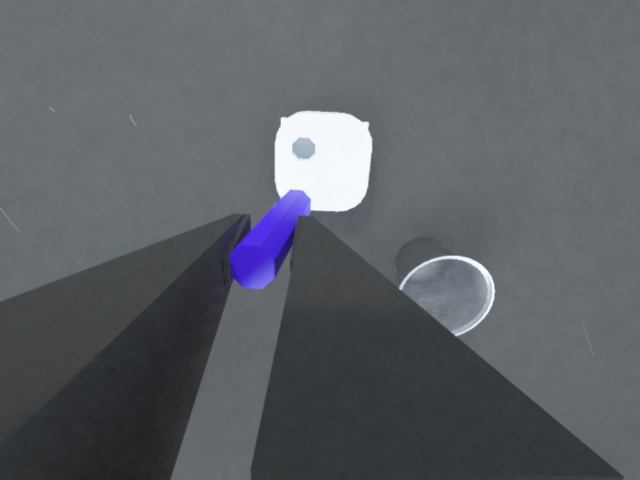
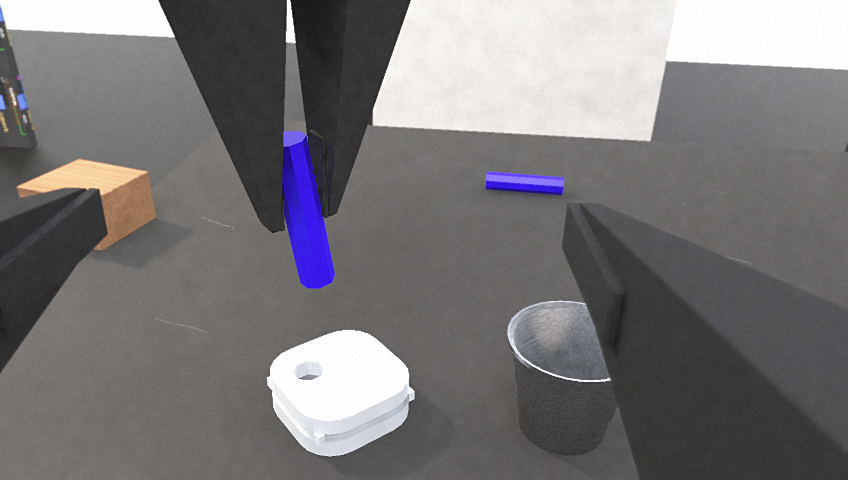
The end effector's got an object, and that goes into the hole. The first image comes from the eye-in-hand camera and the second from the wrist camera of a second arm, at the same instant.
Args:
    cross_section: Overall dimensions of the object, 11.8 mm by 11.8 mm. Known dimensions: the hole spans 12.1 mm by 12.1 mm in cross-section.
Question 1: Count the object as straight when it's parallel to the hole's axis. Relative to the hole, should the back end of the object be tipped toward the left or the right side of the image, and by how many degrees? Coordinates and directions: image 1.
Toward the right side, 8 degrees

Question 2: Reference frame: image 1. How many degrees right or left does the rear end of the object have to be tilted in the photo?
8° right.

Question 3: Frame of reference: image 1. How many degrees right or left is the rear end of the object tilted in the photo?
8° left.

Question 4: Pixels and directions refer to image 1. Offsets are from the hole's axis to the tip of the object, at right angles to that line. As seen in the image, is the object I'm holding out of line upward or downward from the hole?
downward

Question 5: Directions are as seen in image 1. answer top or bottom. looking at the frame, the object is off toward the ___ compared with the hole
bottom

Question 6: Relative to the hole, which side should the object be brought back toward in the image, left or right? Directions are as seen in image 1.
Right

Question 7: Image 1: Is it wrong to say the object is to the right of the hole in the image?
Yes

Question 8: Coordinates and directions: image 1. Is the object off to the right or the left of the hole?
It's off to the left.
